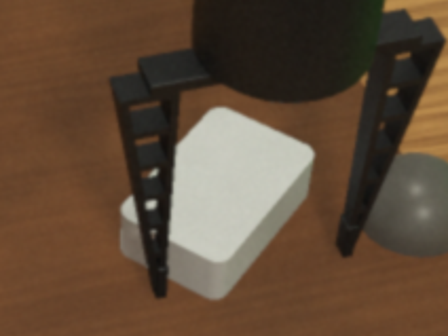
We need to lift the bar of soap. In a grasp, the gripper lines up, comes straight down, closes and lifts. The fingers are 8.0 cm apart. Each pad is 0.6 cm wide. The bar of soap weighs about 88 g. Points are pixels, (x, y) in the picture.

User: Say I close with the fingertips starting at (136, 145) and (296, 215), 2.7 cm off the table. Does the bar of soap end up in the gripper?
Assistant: No.
